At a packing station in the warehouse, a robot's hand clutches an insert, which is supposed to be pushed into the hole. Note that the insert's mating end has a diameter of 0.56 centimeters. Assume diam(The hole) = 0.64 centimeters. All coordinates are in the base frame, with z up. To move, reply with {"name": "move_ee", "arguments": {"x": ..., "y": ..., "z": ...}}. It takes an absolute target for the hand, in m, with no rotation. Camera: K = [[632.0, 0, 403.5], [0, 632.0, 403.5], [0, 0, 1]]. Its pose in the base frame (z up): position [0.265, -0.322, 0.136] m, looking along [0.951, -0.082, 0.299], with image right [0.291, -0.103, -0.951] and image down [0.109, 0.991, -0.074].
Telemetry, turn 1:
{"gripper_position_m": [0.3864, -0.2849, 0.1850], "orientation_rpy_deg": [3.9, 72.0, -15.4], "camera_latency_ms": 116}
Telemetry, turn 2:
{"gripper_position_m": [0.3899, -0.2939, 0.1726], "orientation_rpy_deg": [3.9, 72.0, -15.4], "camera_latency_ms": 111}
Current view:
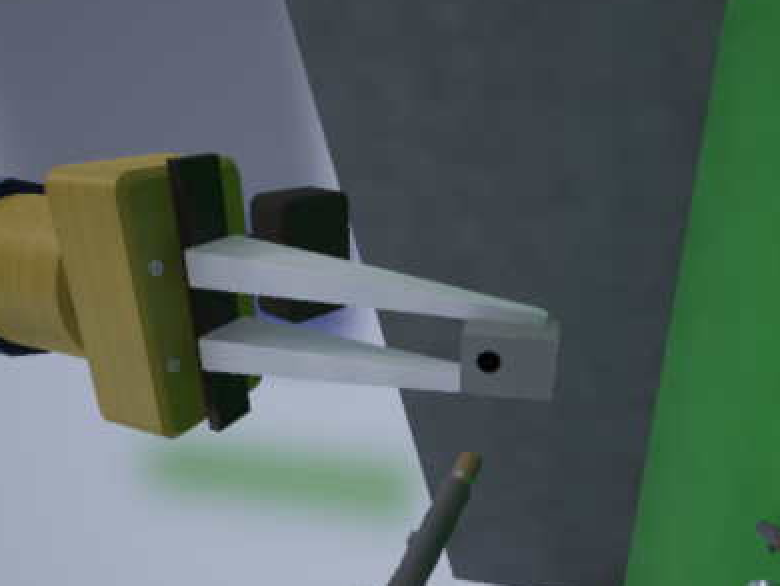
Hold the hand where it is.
{"name": "move_ee", "arguments": {"x": 0.3899, "y": -0.2939, "z": 0.1726}}
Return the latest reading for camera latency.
111 ms
